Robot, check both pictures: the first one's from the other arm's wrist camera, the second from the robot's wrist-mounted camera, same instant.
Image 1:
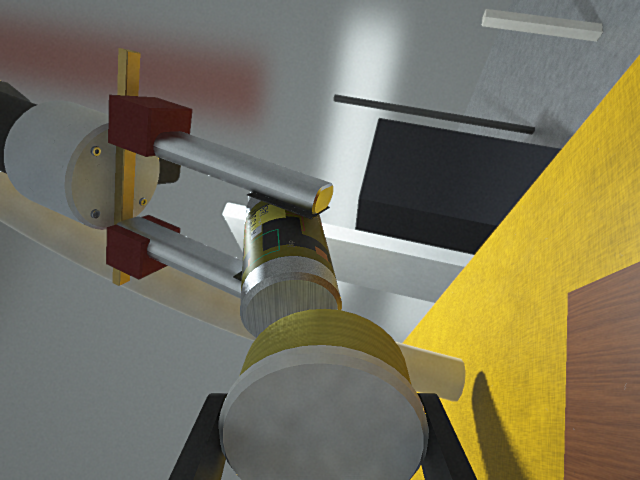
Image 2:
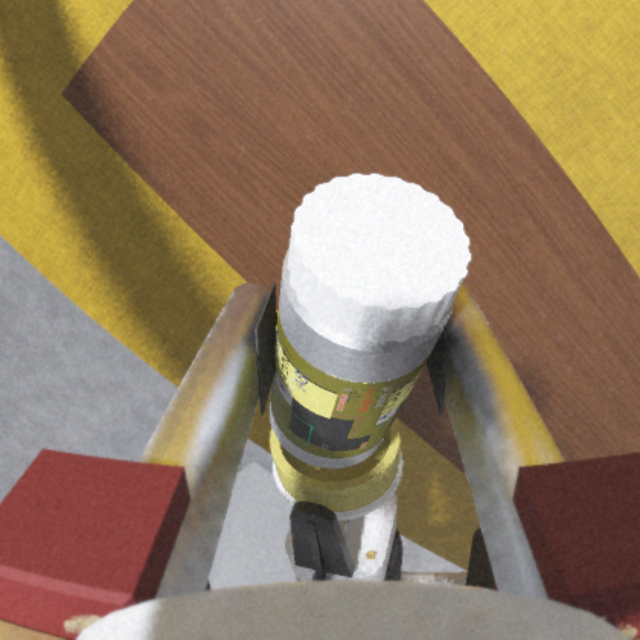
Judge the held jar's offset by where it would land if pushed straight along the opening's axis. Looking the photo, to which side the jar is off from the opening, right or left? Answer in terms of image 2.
Left
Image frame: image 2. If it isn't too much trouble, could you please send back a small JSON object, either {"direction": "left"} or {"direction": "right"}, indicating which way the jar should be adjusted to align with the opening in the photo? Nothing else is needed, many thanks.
{"direction": "right"}
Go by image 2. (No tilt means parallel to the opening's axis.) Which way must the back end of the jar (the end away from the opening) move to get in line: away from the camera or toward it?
Away from the camera
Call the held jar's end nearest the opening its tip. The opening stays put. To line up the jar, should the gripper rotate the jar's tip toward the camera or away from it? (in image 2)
Rotate the tip 14° toward the camera.
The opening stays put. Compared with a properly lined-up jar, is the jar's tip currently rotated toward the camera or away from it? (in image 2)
The tip is rotated 14° away from the camera.
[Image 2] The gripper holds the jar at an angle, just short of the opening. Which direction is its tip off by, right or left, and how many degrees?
Left, 10 degrees
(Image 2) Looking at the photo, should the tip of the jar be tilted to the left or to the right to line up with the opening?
To the right.
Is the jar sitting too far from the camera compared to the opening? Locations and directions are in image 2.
No
